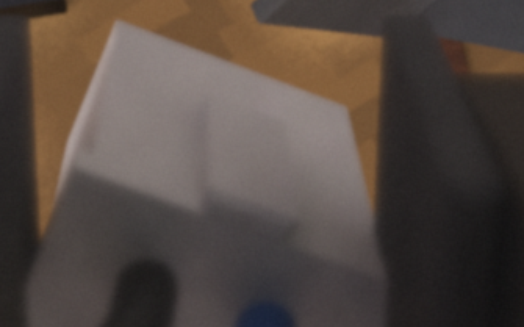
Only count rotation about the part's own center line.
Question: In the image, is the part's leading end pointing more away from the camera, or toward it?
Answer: Away
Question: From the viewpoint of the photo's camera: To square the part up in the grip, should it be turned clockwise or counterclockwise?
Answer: Counterclockwise
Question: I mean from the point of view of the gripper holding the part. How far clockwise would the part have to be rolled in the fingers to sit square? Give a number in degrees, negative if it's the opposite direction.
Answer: -22
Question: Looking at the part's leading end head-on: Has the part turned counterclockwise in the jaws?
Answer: Yes
